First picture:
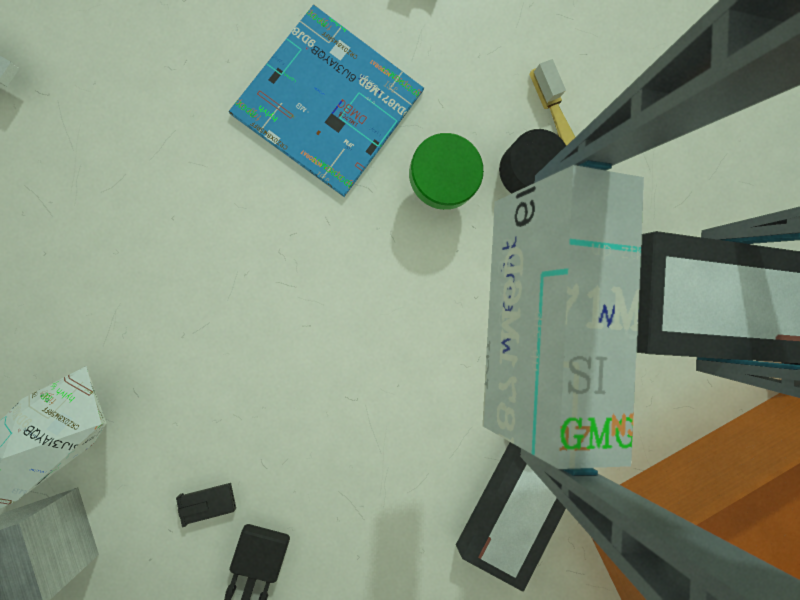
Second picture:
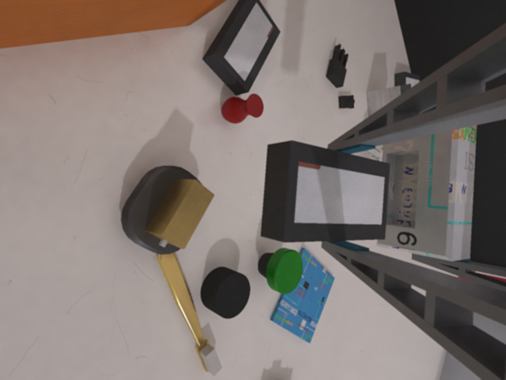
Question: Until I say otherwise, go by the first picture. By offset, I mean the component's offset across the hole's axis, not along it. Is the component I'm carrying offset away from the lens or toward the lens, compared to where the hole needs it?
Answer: It's offset away from the lens.
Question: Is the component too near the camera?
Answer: No
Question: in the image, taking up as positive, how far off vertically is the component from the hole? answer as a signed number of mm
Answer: +8.1 mm
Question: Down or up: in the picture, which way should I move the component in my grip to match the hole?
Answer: down
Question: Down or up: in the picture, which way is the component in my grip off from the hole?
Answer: up
